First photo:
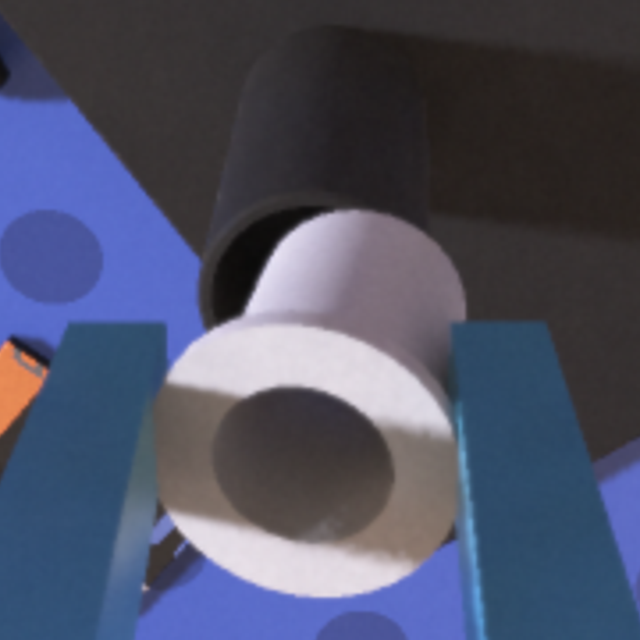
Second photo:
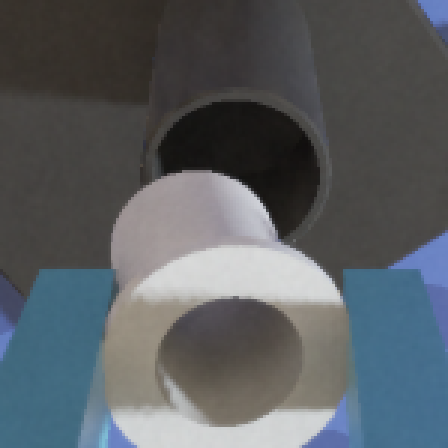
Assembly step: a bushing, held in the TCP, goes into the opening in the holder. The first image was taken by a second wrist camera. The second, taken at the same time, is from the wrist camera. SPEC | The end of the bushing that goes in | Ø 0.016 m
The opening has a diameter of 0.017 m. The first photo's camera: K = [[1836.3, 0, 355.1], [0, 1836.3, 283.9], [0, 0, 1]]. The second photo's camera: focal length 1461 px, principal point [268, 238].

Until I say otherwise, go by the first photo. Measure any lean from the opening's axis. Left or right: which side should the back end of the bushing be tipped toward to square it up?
Right
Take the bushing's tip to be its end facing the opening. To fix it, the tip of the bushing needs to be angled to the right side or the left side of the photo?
It needs to be angled to the left side.
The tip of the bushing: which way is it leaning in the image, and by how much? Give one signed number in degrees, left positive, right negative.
-8.7°
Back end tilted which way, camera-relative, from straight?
Away from the camera.
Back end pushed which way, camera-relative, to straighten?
Toward the camera.
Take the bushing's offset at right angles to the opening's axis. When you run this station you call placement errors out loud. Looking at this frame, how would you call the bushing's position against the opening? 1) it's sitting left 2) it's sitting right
2
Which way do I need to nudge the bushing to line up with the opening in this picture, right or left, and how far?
Left, 4.0 mm
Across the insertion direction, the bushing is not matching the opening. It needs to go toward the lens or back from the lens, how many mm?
Back from the lens, 4.1 mm.
